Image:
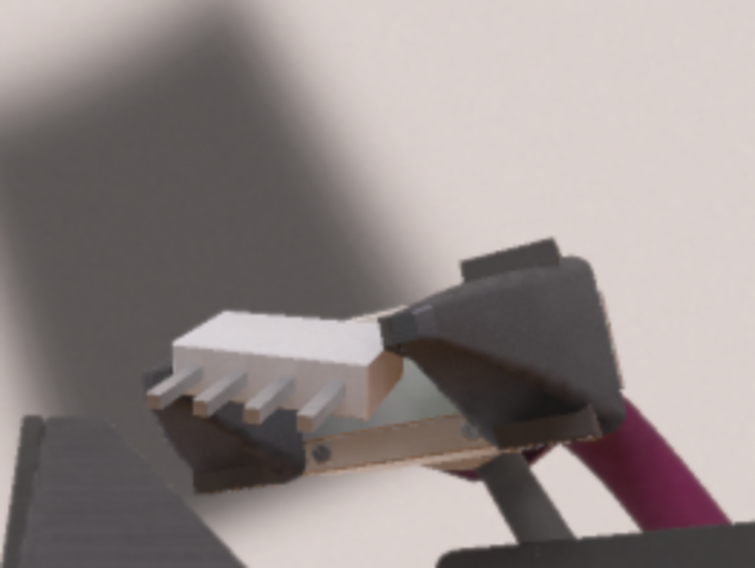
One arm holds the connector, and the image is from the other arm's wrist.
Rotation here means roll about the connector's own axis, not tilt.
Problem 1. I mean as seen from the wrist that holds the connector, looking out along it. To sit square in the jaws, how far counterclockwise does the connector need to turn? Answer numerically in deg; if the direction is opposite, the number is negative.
-17
